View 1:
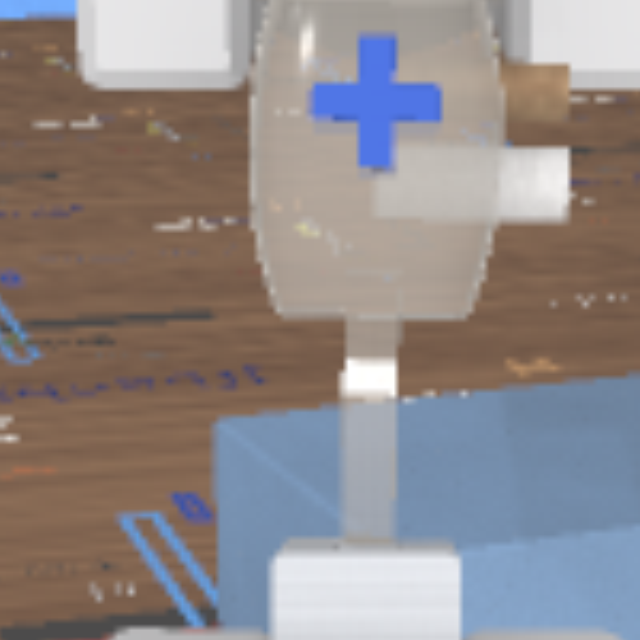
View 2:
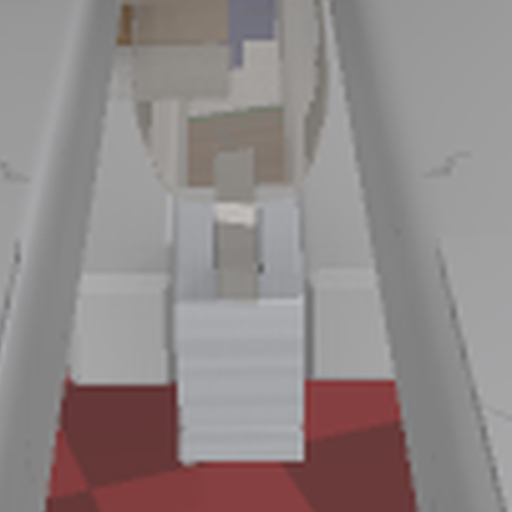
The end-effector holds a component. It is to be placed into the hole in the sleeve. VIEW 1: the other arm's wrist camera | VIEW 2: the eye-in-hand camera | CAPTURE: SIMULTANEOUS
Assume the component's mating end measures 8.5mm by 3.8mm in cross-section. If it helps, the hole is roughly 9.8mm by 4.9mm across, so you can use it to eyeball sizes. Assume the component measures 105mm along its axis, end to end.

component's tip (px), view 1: [367, 539]
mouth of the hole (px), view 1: [367, 546]
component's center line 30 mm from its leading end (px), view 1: [375, 123]
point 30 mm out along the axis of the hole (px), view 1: [370, 117]
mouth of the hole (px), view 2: [237, 241]
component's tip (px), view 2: [238, 277]
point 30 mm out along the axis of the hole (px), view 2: [232, 1]
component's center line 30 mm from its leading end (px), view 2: [229, 33]
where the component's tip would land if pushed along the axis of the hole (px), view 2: [238, 278]
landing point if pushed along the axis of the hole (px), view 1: [367, 541]
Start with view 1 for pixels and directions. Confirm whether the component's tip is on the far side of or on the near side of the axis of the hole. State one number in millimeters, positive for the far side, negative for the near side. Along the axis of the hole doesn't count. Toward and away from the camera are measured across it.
+5
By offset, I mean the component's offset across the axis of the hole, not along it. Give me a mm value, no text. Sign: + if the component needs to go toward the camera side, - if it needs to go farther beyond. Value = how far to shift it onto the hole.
5
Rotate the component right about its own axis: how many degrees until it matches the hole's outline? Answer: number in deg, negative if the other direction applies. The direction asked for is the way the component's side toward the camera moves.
0
